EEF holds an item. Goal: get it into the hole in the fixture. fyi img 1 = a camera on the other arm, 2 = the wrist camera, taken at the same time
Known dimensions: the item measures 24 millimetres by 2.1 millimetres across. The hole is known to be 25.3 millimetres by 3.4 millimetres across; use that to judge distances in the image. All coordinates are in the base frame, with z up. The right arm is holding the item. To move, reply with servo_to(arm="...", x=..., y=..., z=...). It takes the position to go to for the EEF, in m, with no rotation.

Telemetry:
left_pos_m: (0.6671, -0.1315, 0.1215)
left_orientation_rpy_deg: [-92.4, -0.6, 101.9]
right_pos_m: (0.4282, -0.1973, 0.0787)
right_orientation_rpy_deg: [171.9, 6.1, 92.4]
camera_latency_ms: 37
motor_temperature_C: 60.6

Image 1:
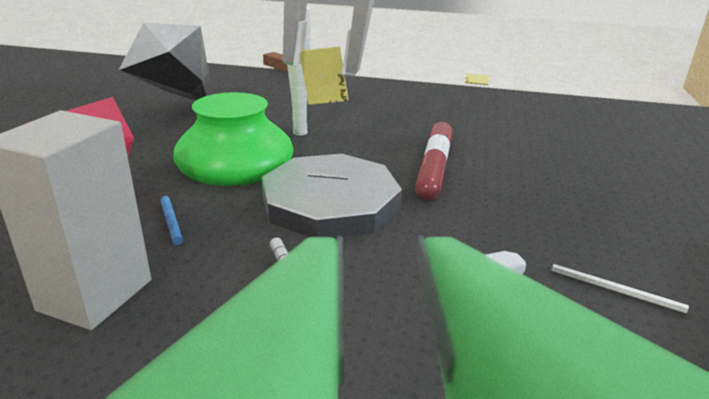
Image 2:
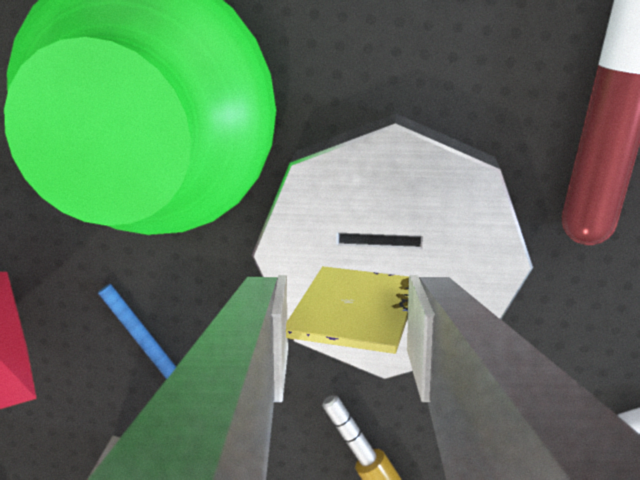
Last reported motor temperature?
60.6 C
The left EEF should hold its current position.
servo_to(arm="left", x=0.6671, y=-0.1315, z=0.1215)
